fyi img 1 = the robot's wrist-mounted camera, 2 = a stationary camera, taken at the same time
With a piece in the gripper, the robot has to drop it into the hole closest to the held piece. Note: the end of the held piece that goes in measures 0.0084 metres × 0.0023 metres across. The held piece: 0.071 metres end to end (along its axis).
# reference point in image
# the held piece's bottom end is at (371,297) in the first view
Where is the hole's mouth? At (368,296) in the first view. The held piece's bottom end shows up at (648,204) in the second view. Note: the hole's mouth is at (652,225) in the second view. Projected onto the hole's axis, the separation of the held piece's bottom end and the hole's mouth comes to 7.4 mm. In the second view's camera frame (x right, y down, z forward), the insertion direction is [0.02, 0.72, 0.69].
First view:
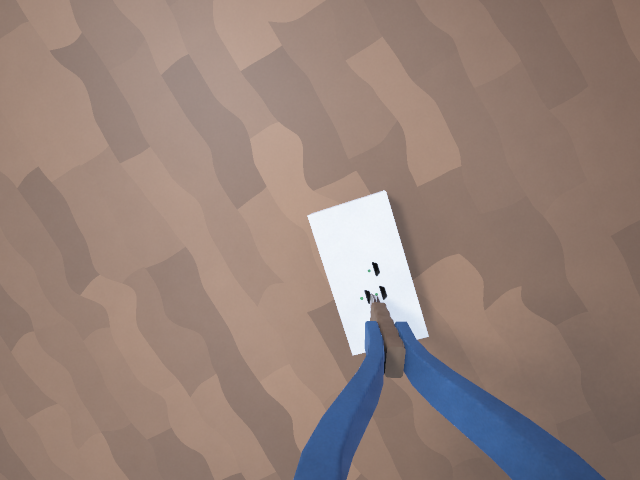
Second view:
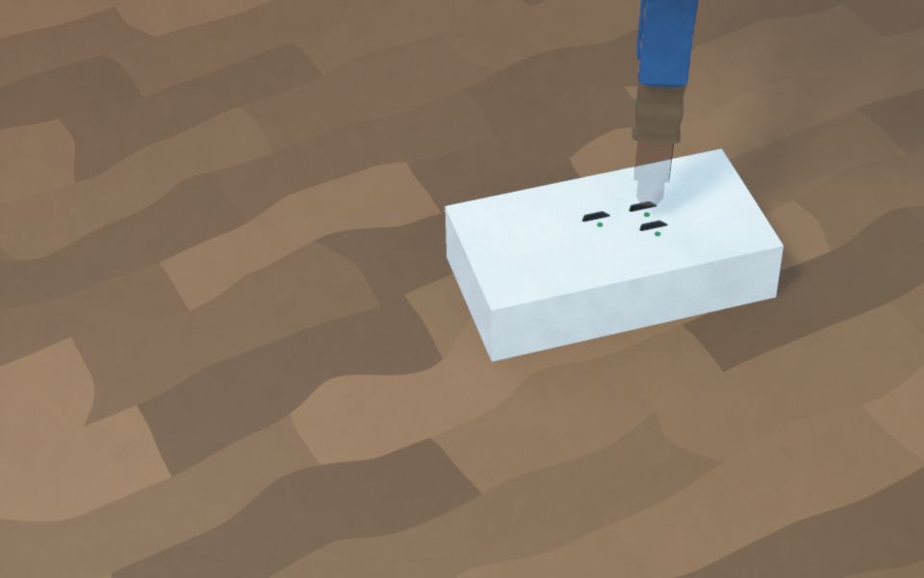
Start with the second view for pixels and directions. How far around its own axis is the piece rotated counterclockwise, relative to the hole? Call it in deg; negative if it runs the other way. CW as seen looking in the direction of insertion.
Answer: -21
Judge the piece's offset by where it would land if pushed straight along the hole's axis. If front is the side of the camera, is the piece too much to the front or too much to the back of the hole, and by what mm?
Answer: Too much to the back, 1.2 mm.
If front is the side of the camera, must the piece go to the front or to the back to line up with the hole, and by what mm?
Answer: To the front, 1.2 mm.
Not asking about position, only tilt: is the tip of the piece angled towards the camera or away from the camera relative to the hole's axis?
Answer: Towards
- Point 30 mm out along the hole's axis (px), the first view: (370,314)
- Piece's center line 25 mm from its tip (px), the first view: (377,314)
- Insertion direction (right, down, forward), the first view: [0.11, -0.15, 0.98]
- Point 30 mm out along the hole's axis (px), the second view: (658,150)
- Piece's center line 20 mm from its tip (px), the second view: (654,150)
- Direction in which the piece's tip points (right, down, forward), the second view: [-0.02, 0.78, 0.63]
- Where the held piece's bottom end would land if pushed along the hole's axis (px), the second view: (647,222)
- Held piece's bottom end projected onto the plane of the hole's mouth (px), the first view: (370,294)
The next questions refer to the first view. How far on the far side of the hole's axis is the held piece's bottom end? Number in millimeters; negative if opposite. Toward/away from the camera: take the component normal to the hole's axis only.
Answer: -1.3
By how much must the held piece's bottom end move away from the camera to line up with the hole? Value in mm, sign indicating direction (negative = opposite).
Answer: 1.3
